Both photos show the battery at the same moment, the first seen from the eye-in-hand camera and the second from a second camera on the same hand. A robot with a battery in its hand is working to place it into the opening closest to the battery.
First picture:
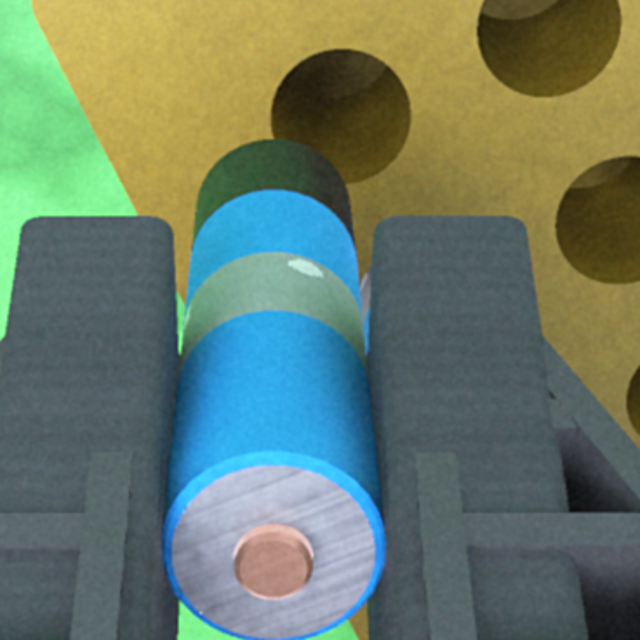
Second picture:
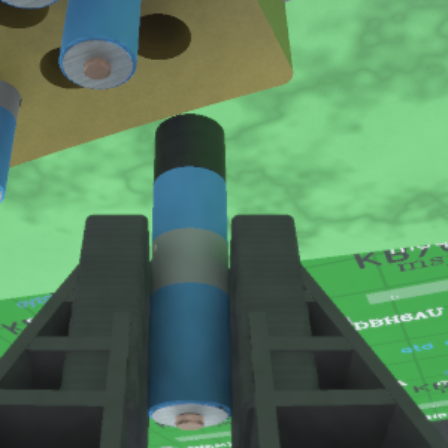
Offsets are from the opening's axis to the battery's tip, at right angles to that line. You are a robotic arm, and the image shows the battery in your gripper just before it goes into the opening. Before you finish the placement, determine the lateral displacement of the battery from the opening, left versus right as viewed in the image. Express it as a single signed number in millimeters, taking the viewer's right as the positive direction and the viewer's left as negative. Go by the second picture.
+5.2 mm
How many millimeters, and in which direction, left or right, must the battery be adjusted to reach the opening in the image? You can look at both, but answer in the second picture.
5.2 mm, left
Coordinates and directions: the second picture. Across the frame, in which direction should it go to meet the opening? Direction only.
left
